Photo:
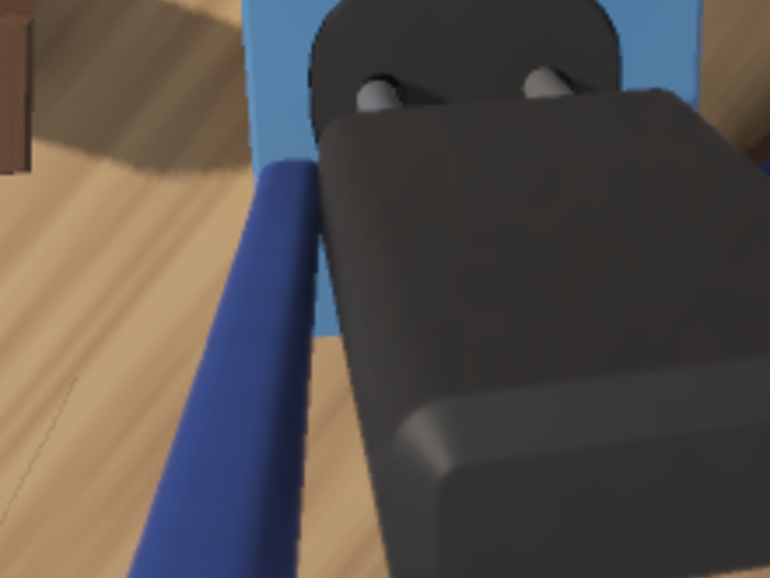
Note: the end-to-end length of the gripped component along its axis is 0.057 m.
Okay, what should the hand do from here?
Swing the gripped component's tail end 10 deg left, pivoting on its tip. Shift the gripped component 0.7 mm right and 1.4 mm away from the camera. Then slide it straight in.
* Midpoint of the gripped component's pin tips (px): [459, 90]
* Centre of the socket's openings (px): [465, 92]
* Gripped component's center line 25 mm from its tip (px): [530, 208]
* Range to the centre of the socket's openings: 11.5 cm
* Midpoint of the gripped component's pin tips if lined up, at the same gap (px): [467, 101]
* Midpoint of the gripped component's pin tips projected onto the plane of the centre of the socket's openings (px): [458, 82]
